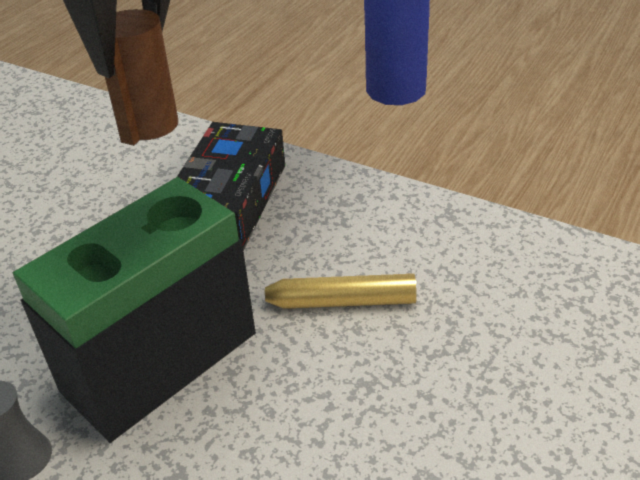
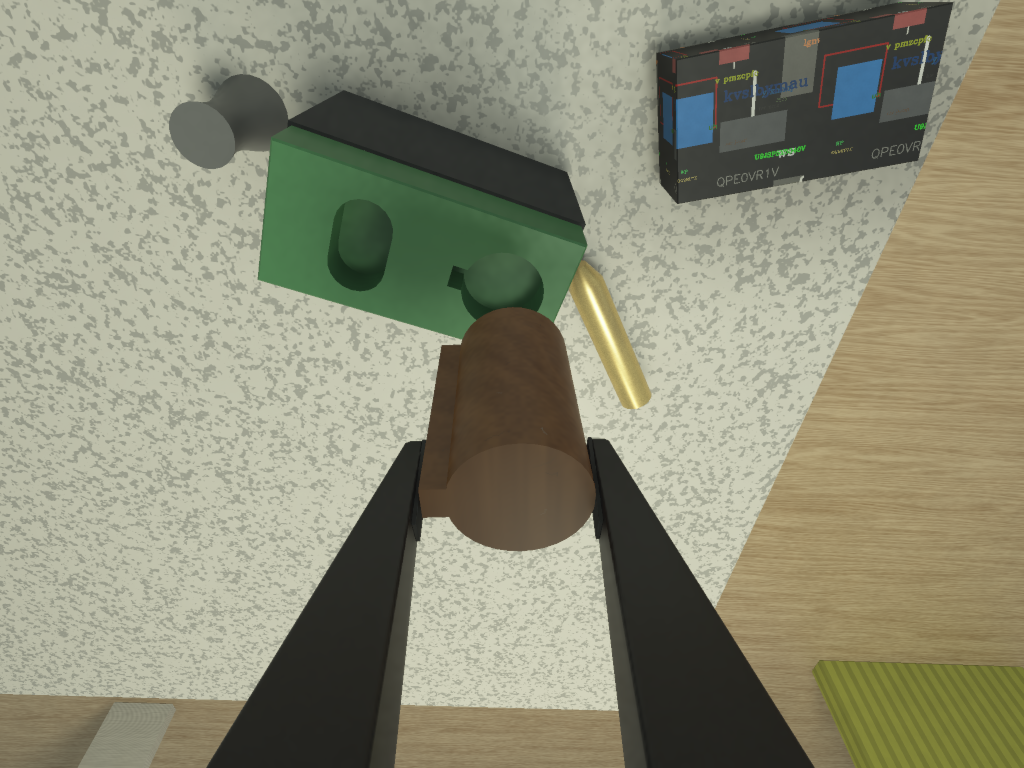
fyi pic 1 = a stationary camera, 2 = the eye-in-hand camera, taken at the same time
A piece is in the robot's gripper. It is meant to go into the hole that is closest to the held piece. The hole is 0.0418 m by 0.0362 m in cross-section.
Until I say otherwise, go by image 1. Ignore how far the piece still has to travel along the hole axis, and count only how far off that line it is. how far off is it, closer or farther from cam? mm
farther, 8.0 mm
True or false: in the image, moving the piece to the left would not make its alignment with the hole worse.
False
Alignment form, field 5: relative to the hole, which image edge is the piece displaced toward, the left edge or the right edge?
Left edge
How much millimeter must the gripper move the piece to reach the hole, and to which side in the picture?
3.2 mm to the right
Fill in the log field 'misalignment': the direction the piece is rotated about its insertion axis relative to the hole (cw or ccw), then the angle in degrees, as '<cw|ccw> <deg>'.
ccw 20
